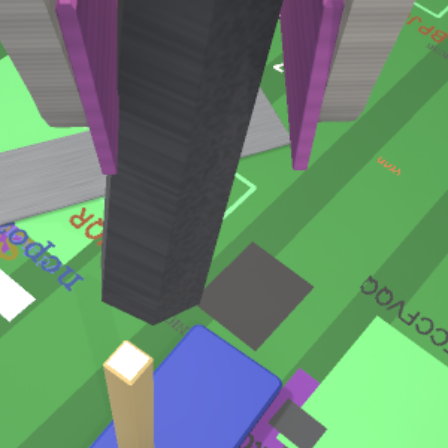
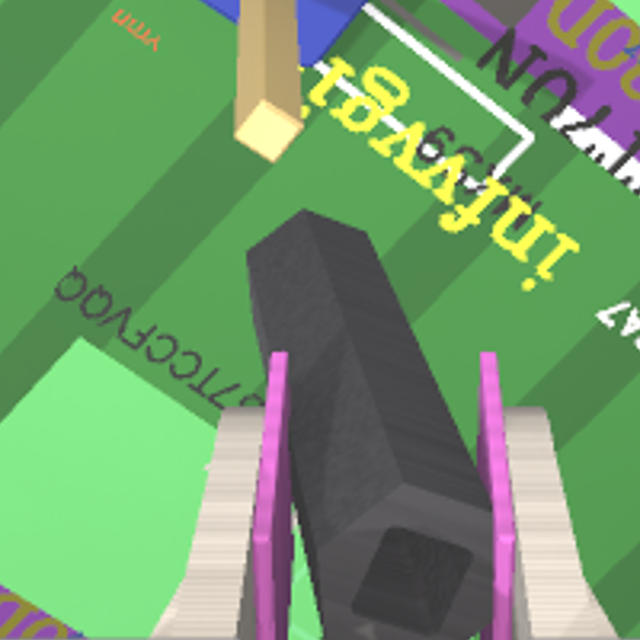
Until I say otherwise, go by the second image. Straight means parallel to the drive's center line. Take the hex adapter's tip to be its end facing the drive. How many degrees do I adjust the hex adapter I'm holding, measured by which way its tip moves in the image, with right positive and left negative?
6°

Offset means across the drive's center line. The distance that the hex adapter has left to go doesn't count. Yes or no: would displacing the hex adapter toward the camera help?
Yes

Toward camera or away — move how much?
1 mm toward the camera.

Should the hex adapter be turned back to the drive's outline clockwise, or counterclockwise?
clockwise

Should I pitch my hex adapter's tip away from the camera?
No.

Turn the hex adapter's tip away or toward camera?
toward

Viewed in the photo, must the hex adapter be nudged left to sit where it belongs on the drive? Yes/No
Yes

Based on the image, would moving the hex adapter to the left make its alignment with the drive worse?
No

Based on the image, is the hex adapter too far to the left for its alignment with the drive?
No
